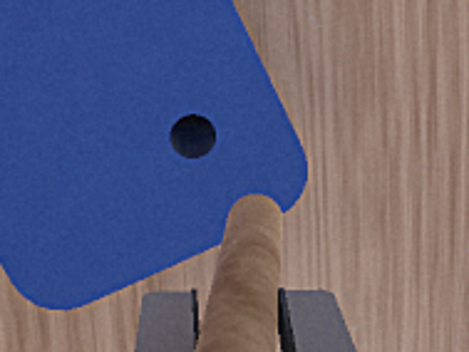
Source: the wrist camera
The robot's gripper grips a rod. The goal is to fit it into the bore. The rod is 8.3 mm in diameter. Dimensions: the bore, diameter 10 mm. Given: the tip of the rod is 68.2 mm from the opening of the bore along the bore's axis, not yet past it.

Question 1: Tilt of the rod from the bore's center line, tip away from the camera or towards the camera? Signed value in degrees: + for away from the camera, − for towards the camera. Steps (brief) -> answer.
Tip at (255, 220)
30 mm back along its center line: (245, 289)
If it were straight, that would be at (279, 307)
The difference has a component of 23.4 px towards the camera
At about 7.28 px/mm, that's 23.4 / 7.28 = 3.2 mm
Its rear end leans asin(3.2 / 30) = 6° that way, so its tip points away from the camera
Answer: 6
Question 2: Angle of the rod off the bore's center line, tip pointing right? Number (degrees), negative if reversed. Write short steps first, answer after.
Tip at (255, 220)
30 mm back along its center line: (245, 289)
If it were straight, that would be at (279, 307)
The difference has a component of 30.3 px left
At about 8.22 px/mm, that's 30.3 / 8.22 = 3.7 mm
Its rear end leans asin(3.7 / 30) = 7° that way, so its tip points right
Answer: 7
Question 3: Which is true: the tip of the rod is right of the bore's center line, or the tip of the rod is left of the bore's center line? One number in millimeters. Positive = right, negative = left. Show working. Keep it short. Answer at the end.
Tip at (255, 220), bore at (193, 136)
Gap along the axis ≈ 68.2 mm
Pushed straight in, it lands at (223, 106)
Its miss has a component of 36.0 px right
Scale that way ≈ 4.67 px/mm
Offset = 36.0 / 4.67 = 7.7 mm
Answer: 7.7
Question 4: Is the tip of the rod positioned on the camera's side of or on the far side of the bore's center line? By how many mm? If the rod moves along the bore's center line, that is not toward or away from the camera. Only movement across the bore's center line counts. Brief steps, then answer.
Tip at (255, 220), bore at (193, 136)
Gap along the axis ≈ 68.2 mm
Pushed straight in, it lands at (223, 106)
Its miss has a component of 23.8 px towards the camera
Scale that way ≈ 4.48 px/mm
Offset = 23.8 / 4.48 = 5.3 mm
Answer: Camera's side, 5.3 mm
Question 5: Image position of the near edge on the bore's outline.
(188, 114)
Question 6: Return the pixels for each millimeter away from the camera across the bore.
4.4
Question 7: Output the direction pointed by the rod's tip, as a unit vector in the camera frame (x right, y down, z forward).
[0.11, -0.10, 0.99]
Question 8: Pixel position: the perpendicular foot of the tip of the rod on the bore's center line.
(212, 263)
